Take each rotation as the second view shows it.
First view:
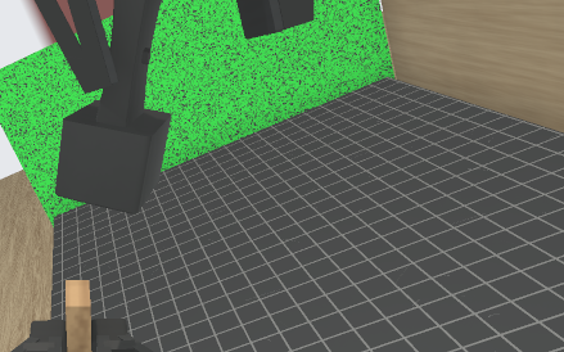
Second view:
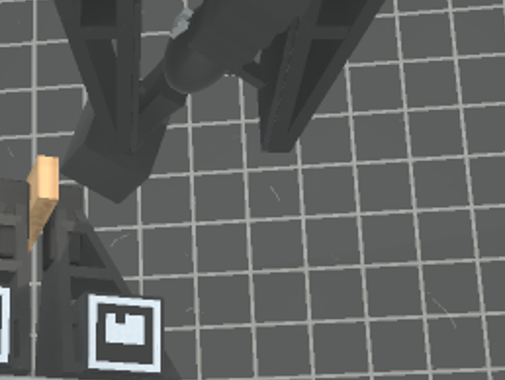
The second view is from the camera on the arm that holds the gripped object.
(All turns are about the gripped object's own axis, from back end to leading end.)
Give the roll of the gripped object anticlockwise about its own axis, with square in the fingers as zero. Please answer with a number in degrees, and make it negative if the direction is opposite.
-19.0

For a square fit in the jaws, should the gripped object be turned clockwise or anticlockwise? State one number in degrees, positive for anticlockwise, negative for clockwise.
19.0
